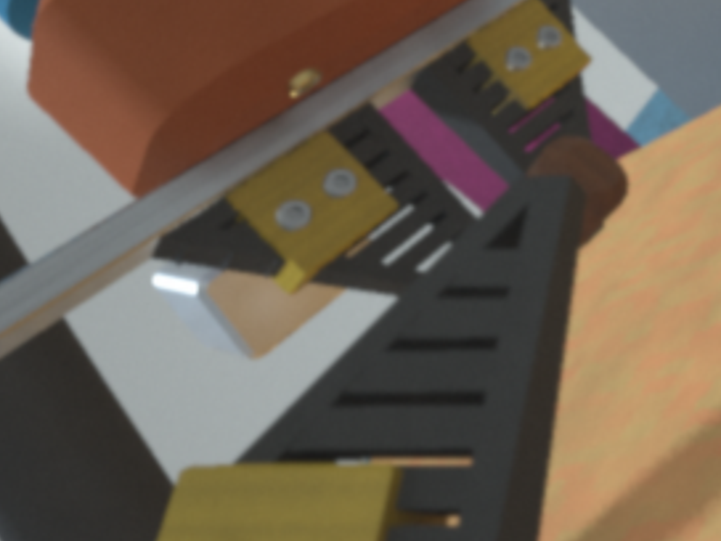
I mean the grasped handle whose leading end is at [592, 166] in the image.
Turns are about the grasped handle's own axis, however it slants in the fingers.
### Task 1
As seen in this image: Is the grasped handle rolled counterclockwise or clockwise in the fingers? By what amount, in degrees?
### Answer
counterclockwise, 9.1°
